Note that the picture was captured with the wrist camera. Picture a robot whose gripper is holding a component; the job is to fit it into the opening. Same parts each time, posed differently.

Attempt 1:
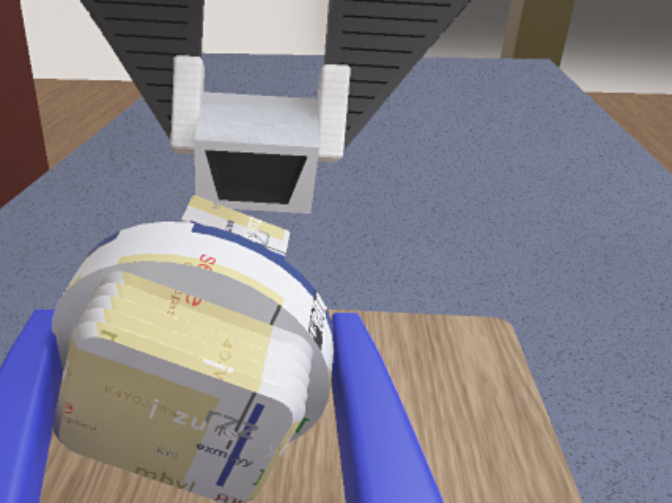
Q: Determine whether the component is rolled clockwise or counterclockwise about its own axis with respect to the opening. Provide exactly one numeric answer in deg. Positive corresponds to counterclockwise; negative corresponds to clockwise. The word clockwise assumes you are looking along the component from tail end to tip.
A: -16

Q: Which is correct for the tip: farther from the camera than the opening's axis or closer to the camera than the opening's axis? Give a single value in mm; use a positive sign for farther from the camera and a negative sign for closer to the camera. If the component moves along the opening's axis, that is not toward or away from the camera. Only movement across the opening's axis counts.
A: -4.7
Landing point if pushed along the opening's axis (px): [241, 159]

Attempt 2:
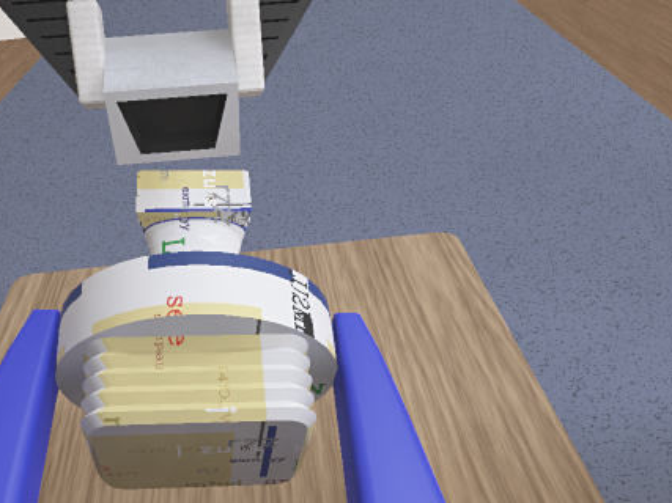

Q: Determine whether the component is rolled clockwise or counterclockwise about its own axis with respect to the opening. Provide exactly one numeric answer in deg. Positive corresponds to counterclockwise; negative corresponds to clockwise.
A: -3

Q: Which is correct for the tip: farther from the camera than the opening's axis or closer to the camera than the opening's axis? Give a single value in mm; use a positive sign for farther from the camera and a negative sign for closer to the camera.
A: -3.4
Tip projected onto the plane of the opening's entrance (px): [185, 110]

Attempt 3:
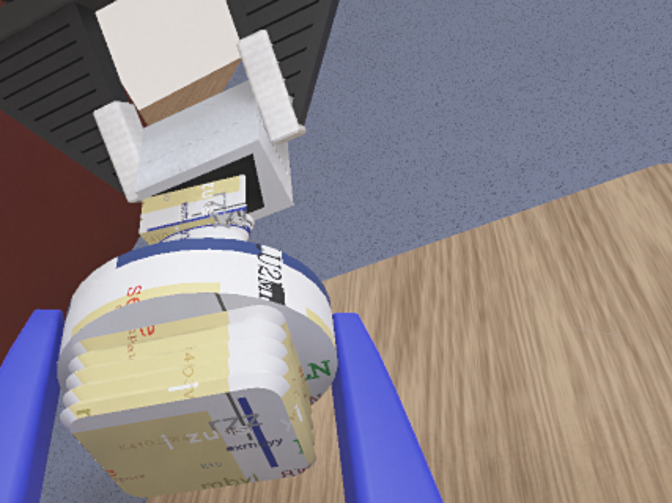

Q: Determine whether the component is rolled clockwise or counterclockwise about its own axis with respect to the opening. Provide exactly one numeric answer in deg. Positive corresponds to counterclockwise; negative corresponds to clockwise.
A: -10

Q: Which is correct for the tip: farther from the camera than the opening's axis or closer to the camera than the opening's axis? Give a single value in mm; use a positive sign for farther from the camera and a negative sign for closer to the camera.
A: -4.9
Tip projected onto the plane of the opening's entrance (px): [202, 179]

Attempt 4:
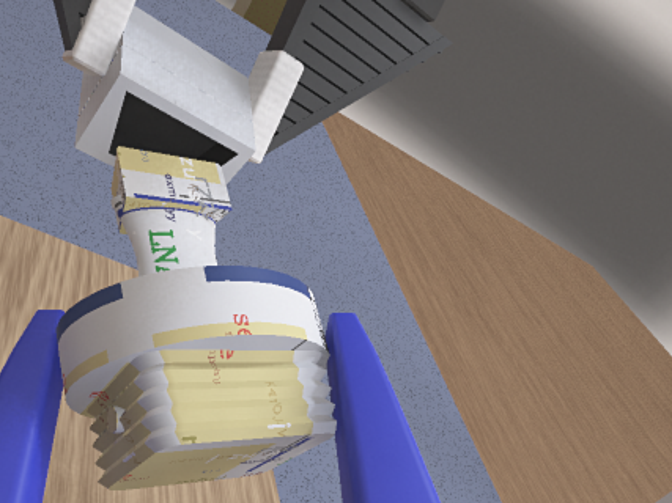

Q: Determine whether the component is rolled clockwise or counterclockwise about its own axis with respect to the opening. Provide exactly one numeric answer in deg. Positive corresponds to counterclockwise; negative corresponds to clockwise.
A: 8

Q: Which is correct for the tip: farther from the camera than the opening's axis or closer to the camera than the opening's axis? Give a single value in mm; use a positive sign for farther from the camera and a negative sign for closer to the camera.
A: 2.0
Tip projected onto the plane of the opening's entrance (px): [158, 157]

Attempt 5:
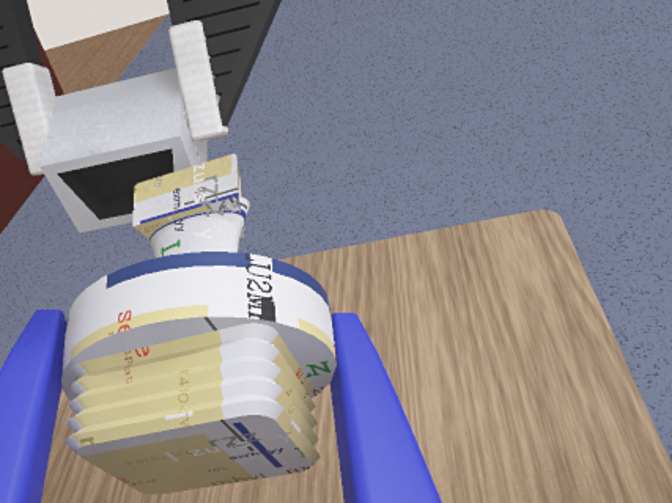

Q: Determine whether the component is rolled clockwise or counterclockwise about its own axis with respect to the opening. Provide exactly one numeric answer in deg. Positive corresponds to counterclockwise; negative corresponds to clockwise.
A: 7

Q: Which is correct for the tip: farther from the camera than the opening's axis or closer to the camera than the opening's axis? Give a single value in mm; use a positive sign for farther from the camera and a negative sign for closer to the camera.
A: -6.5
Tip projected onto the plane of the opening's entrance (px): [196, 169]
